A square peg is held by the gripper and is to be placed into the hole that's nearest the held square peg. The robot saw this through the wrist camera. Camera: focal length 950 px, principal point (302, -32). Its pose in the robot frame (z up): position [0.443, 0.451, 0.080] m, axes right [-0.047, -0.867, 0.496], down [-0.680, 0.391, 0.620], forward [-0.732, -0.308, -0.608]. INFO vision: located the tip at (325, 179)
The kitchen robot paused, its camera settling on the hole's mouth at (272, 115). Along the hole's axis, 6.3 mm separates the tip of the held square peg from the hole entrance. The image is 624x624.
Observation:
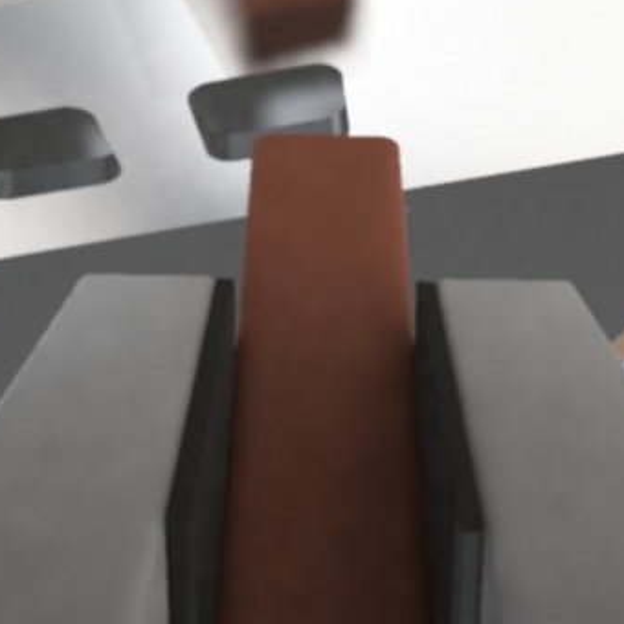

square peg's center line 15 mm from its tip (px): (324, 396)
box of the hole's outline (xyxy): [181, 58, 352, 165]
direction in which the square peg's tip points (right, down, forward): [0.02, -0.67, 0.74]
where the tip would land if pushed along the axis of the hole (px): (313, 103)
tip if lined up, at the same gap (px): (281, 191)
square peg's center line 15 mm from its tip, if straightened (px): (362, 406)

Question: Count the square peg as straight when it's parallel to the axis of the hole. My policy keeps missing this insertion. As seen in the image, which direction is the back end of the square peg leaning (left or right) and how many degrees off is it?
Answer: Left, 8.0 degrees

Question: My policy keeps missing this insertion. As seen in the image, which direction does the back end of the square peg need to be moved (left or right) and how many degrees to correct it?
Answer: Right, 8.0 degrees

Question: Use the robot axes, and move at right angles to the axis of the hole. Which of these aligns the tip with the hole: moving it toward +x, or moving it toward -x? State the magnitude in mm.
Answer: 1 mm -x

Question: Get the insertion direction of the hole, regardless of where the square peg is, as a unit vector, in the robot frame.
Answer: [0.03, -0.38, -0.92]

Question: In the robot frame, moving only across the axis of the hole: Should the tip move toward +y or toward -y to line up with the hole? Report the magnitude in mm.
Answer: 3 mm +y

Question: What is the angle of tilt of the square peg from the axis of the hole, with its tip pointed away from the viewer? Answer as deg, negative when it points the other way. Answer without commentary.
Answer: 7.3

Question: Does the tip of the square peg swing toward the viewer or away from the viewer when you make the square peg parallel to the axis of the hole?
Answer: toward

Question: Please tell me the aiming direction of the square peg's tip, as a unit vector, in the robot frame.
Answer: [-0.09, -0.51, -0.85]

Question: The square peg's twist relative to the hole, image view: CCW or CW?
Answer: CW

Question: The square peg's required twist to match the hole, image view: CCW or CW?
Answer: CCW

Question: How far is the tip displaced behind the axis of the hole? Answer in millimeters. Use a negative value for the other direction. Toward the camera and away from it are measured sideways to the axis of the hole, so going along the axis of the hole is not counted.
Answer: -1

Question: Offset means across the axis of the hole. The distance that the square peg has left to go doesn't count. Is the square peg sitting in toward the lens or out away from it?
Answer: in
